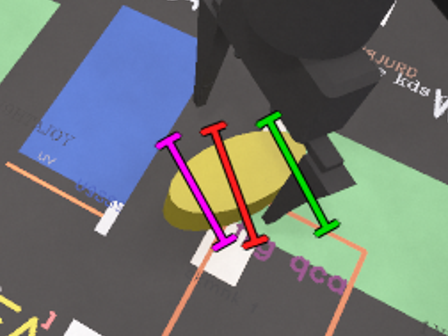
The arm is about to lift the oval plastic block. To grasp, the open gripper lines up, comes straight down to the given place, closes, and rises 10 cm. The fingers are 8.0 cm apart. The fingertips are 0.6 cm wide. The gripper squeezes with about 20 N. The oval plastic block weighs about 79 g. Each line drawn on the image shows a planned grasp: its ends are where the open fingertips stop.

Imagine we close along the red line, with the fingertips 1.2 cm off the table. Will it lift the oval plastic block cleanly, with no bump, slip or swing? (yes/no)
yes
